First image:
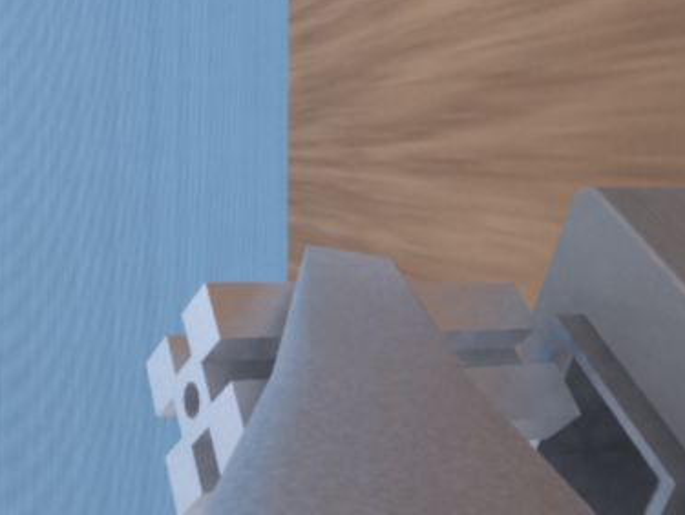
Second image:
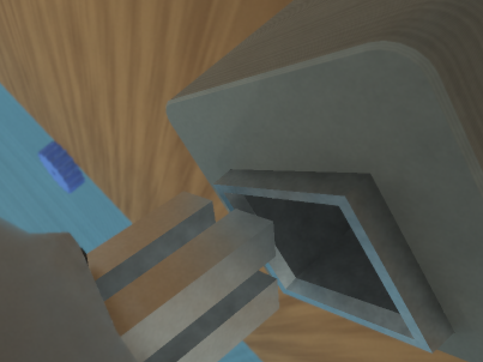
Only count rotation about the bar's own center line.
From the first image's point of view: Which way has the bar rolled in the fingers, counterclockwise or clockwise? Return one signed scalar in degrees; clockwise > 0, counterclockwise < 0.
20
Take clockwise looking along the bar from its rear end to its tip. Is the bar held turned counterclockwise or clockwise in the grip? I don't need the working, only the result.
Clockwise
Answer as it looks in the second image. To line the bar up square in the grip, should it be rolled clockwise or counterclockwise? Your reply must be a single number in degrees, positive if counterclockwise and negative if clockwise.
20
